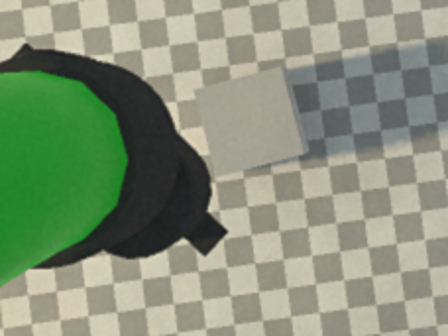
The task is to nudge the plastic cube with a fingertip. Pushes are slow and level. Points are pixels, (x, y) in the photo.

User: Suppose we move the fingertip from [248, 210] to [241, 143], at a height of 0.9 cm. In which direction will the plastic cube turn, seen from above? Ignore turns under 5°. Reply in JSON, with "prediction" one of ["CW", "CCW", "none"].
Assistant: {"prediction": "CW"}
